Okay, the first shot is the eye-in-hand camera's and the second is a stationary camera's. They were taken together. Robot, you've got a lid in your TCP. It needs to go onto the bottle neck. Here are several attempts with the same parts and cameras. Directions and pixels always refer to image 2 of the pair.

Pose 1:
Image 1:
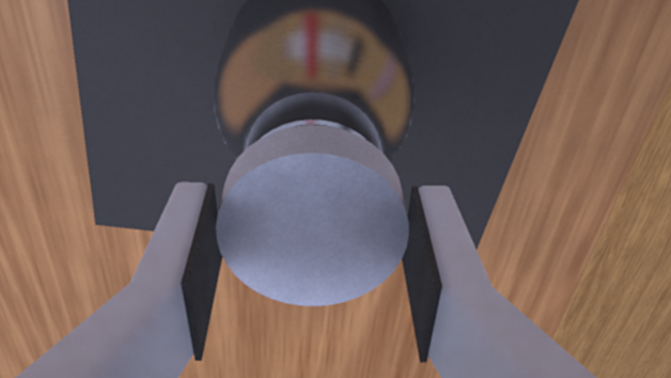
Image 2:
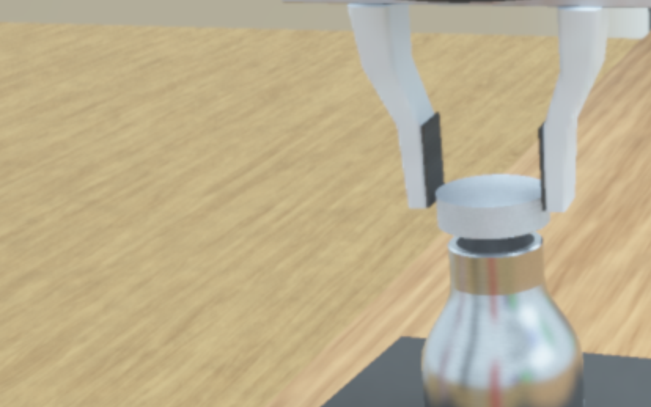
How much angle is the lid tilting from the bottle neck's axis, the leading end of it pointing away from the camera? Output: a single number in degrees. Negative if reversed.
0
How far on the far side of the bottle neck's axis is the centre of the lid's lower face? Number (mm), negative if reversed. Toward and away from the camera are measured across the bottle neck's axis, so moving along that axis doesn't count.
0.0

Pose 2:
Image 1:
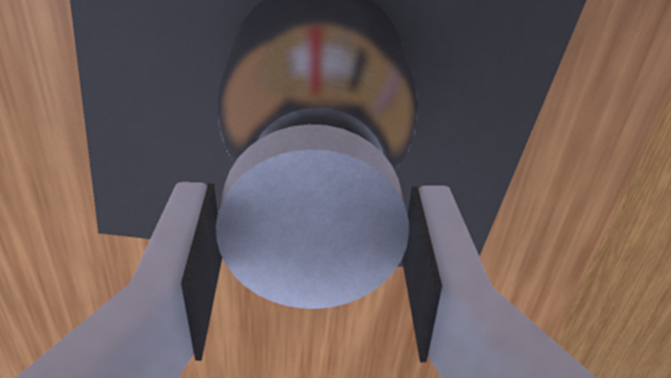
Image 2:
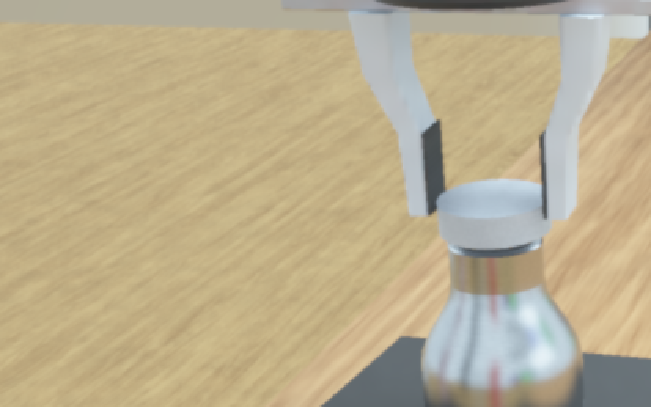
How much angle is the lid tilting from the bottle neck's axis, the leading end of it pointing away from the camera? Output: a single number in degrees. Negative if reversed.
3
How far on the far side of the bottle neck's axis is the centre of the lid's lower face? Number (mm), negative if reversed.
-2.8
